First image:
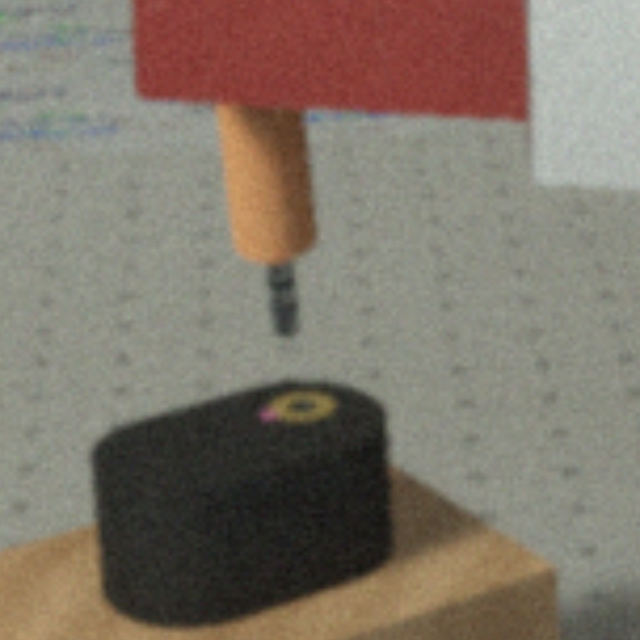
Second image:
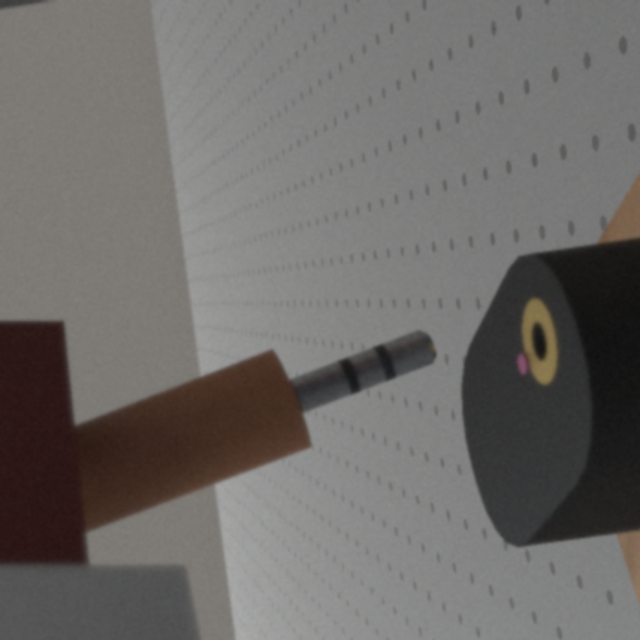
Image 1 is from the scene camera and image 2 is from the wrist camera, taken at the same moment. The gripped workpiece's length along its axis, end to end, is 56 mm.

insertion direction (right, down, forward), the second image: [0.99, -0.14, -0.04]

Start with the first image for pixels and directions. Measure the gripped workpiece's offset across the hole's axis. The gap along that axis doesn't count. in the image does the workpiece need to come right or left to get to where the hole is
right

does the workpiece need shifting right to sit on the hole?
yes
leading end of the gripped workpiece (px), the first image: (286, 332)
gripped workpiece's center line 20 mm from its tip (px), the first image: (271, 197)

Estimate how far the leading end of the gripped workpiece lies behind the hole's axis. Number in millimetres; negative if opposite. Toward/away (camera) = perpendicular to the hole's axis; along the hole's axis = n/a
1
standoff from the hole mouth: 10 mm
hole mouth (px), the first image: (302, 406)
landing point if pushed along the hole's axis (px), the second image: (533, 329)
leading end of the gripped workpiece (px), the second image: (431, 344)
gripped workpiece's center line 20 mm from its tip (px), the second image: (231, 421)
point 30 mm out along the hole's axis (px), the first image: (289, 179)
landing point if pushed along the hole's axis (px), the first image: (291, 404)

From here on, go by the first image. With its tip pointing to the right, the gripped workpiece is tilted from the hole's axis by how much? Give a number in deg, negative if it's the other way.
3
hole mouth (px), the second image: (539, 341)

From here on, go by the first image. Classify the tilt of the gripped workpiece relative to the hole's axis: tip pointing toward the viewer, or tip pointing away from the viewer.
away

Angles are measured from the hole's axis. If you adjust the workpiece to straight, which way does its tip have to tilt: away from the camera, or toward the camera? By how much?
Toward the camera, 13 degrees

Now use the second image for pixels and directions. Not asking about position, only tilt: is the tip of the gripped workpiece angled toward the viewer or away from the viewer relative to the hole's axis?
toward

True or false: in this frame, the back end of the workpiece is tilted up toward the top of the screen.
False

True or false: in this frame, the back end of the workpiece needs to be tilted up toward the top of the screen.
True
